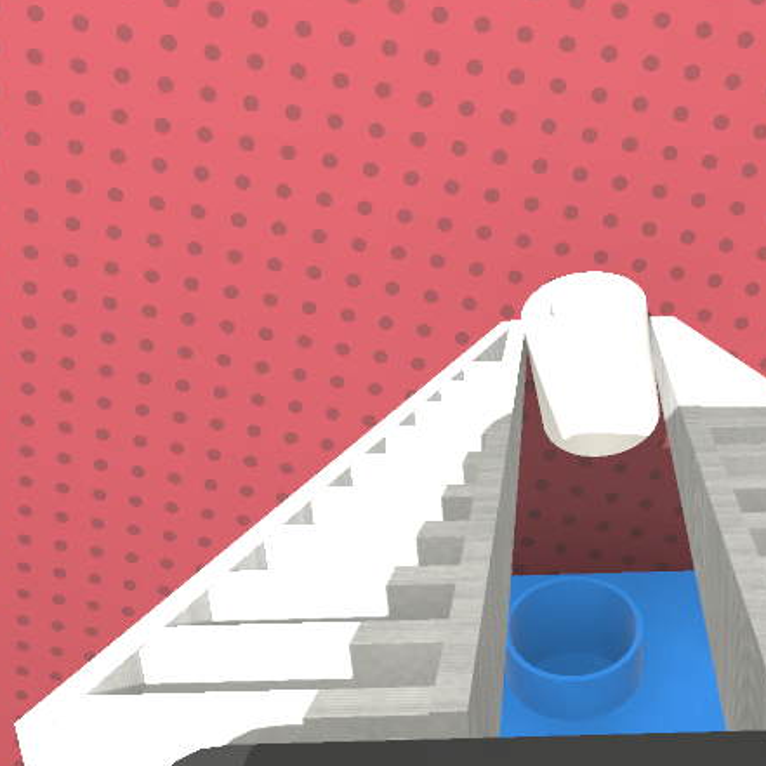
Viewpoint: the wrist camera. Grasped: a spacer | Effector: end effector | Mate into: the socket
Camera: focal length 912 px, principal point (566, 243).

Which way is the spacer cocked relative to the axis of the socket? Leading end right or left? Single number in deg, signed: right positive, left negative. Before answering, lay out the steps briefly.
Leading end at (601, 414)
20 mm back along its center line: (588, 338)
If it were straight, that would be at (599, 328)
The difference has a component of 11.4 px left
At about 5.01 px/mm, that's 11.4 / 5.01 = 2.3 mm
Its tail end leans asin(2.3 / 20) = 7° that way, so its leading end points right
Answer: 7
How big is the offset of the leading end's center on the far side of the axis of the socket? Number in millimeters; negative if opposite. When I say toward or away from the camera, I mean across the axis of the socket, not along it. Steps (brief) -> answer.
Leading end at (601, 414), socket at (572, 625)
Gap along the axis ≈ 42.5 mm
Pushed straight in, it lands at (604, 578)
Its miss has a component of 46.2 px to the far side
Scale that way ≈ 3.31 px/mm
Offset = 46.2 / 3.31 = 14.0 mm
Answer: 14.0
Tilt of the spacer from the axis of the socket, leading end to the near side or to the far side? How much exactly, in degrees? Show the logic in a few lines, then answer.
Leading end at (601, 414)
20 mm back along its center line: (588, 338)
If it were straight, that would be at (599, 328)
The difference has a component of 7.6 px to the near side
At about 2.25 px/mm, that's 7.6 / 2.25 = 3.4 mm
Its tail end leans asin(3.4 / 20) = 10° that way, so its leading end points to the far side
Answer: far side, 10°
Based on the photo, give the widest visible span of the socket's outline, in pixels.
128 px
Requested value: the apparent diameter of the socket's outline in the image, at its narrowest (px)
95 px
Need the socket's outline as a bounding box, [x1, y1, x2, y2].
[509, 580, 636, 675]
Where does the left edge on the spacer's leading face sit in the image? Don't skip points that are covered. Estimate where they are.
(543, 421)
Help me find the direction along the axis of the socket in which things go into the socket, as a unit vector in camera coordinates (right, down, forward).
[0.03, 0.93, 0.35]
